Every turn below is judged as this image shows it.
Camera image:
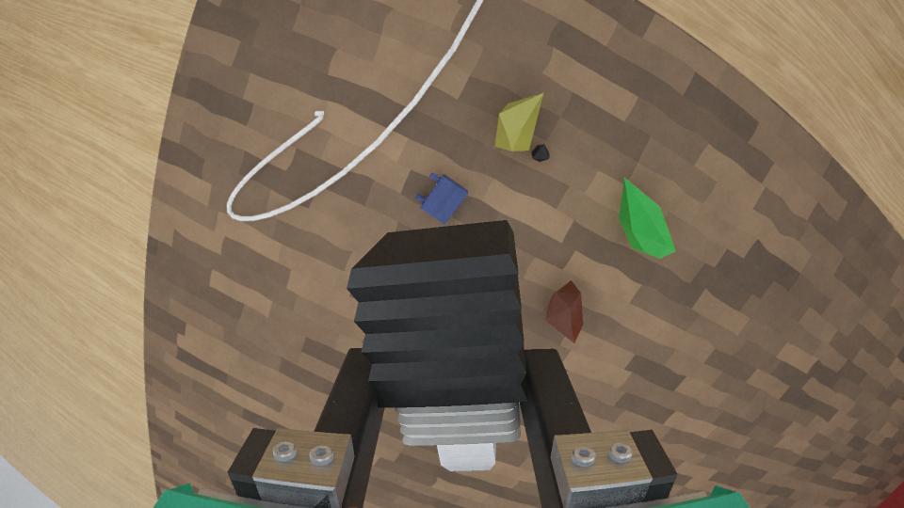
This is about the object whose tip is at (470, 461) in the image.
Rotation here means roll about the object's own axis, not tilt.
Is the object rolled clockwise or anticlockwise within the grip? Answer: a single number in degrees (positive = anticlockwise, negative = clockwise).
-5.8
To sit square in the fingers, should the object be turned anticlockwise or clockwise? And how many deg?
Anticlockwise, 5.8°
